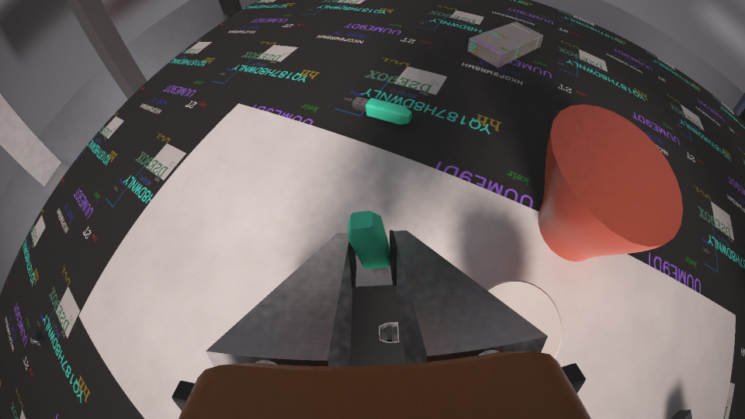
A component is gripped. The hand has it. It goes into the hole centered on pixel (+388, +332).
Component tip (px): (380, 266)
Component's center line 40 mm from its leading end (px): (364, 226)
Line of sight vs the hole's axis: 6.9 deg
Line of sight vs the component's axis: 21.7 deg
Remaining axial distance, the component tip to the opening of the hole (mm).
Can't tell exactly when looking along the axis: roughly 0 to 13 mm. A side view would help.
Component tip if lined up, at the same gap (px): (388, 330)
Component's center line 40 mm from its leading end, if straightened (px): (374, 227)
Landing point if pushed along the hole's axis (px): (381, 271)
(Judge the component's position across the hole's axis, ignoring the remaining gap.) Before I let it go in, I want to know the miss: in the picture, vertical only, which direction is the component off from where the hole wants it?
Up
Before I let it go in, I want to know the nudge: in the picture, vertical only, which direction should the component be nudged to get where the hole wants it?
Down
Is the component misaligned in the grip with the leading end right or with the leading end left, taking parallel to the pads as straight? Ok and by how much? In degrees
Right, 8.5 deg
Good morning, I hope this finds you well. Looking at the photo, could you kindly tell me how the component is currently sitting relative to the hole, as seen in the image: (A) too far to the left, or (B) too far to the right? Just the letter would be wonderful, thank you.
A
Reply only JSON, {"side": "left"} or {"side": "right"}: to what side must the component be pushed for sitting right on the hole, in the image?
{"side": "right"}
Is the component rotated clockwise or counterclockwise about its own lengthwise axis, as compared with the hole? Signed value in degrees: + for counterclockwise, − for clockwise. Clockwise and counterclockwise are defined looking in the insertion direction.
0.5
